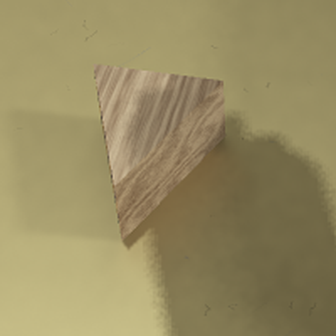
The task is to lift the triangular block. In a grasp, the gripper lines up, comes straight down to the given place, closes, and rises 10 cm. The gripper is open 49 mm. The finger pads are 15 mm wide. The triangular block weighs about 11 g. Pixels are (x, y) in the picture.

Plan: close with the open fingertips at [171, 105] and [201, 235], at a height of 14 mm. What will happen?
A finger hits the triangular block on the way in.
